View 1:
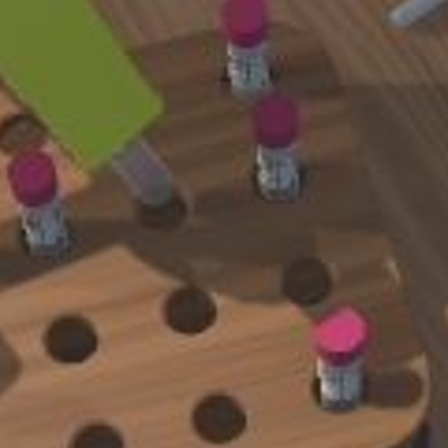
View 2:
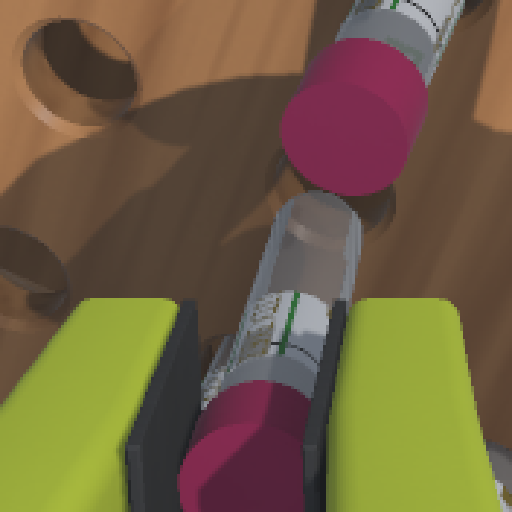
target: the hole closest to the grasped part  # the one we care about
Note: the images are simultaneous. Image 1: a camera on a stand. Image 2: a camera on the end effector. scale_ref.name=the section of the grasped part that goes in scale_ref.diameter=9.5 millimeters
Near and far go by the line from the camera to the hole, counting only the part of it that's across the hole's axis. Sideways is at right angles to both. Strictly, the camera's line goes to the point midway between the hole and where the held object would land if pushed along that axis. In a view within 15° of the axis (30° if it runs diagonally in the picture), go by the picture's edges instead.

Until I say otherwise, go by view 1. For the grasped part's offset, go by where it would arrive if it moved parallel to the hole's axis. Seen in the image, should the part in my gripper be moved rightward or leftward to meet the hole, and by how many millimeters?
Rightward, 0.6 mm
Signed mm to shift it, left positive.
-0.6 mm
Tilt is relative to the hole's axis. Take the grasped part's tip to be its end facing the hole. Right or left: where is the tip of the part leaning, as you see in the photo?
right
